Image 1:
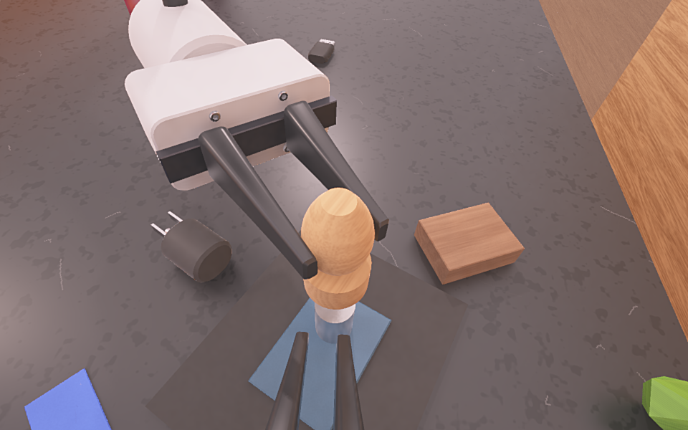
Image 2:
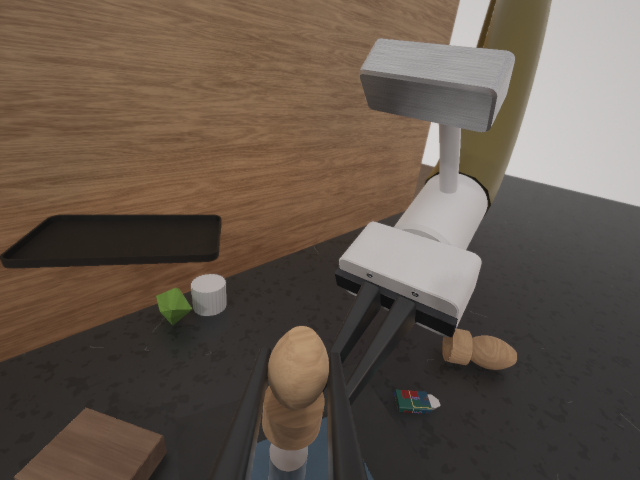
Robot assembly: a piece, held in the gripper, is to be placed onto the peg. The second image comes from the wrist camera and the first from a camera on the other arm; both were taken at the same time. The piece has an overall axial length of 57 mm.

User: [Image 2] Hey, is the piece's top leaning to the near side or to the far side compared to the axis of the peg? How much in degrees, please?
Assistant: Far side, 1°
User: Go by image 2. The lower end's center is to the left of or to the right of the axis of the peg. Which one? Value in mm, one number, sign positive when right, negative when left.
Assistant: 0.1
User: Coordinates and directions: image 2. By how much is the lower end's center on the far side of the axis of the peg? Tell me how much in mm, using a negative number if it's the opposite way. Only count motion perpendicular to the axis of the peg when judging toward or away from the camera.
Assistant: -0.1
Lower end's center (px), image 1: (336, 279)
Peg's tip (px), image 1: (335, 303)
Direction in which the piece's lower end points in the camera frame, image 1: [-0.04, 0.62, 0.78]
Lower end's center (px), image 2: (291, 421)
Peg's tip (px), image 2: (288, 450)
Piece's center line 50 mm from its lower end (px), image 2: (301, 347)
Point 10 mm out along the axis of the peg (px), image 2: (289, 439)
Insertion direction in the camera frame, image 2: [-0.10, 0.89, 0.44]
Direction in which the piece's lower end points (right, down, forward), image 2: [-0.12, 0.90, 0.42]
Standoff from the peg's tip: 25.0 mm
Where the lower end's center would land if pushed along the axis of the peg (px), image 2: (289, 450)
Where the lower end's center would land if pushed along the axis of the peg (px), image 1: (334, 303)
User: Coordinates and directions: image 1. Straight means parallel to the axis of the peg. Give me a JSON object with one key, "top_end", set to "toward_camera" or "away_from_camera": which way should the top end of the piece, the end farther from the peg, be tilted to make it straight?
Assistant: {"top_end": "away_from_camera"}
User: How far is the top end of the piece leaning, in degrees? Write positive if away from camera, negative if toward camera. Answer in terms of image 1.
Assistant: -2°
